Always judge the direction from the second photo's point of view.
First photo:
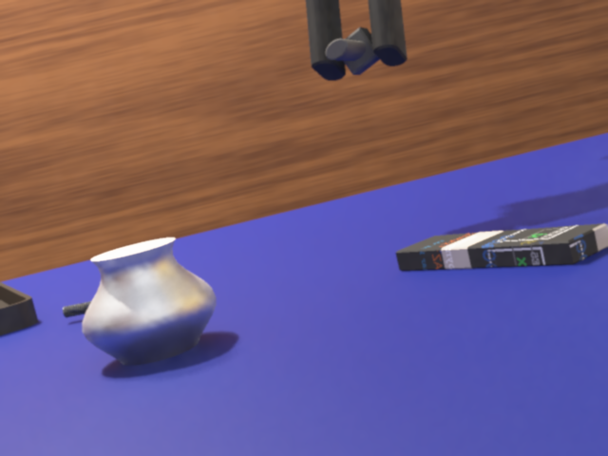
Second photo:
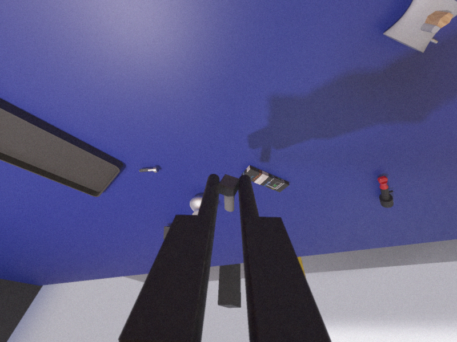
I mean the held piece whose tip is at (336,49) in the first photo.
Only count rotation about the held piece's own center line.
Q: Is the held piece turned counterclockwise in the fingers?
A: no
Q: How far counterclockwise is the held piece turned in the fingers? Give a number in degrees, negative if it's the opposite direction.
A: -24
